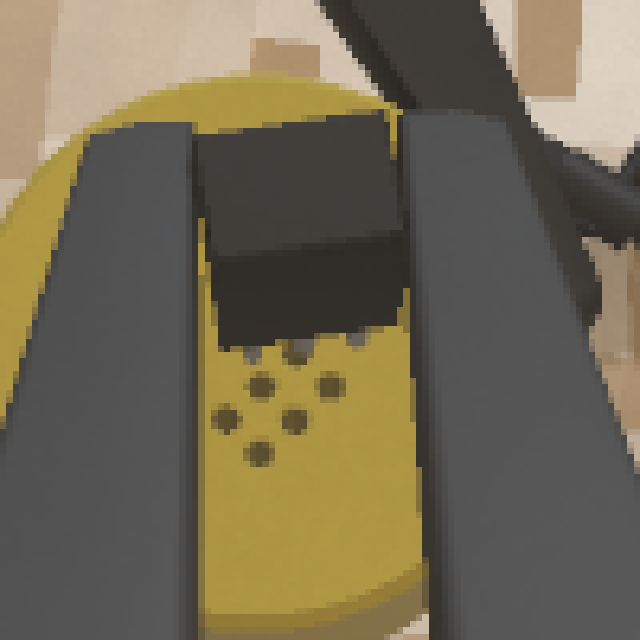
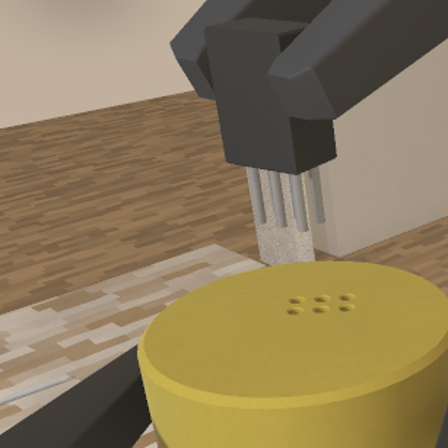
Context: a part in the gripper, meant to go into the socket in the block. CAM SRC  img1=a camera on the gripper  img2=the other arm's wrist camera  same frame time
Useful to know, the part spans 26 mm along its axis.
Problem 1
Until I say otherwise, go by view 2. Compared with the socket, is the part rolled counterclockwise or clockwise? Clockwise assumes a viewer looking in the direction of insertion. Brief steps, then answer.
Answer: Across its tip, its midline runs from (267, 217) to (314, 226)
Matched to the socket, that would run from (260, 223) to (321, 220)
So it's rolled about 35° clockwise
Answer: clockwise

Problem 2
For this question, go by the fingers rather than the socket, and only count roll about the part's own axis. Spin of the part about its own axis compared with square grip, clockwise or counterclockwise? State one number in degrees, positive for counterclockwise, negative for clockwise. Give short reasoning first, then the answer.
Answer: Across its tip, its midline runs from (267, 217) to (314, 226)
Square in the fingers, that would run from (270, 216) to (312, 227)
So it's rolled about 7° counterclockwise
Answer: 7

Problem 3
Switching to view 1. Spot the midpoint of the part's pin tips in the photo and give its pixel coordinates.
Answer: (300, 322)

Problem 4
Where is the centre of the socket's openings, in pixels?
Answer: (277, 403)

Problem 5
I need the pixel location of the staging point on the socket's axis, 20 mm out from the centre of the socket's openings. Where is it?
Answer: (271, 318)

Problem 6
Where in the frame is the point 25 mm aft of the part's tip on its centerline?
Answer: (299, 187)

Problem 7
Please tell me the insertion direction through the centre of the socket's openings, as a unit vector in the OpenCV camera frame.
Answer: [0.01, 0.25, 0.97]

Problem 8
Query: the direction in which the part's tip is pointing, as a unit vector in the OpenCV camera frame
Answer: [0.00, 0.26, 0.97]

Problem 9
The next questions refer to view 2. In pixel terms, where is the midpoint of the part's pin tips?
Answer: (290, 221)

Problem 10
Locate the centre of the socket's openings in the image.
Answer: (321, 303)

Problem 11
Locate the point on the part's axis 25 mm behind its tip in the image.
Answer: (263, 30)

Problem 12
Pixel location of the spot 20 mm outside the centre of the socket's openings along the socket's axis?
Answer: (305, 167)

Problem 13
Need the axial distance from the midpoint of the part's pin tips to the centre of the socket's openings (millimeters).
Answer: 12.6 mm

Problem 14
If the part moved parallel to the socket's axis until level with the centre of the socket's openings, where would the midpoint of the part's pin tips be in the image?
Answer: (301, 305)

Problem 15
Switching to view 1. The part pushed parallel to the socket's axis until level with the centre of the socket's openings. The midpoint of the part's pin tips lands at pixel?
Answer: (303, 375)

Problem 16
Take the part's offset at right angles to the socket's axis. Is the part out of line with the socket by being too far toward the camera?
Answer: No

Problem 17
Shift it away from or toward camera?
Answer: Toward

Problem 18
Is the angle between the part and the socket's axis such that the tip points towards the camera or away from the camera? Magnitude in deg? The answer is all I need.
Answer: 0 degrees
